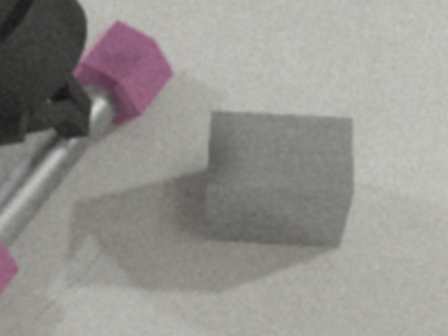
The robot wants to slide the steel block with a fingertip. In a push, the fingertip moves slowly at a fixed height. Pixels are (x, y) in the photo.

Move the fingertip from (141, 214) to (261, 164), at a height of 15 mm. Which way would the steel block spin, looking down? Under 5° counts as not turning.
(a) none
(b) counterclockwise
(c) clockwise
c
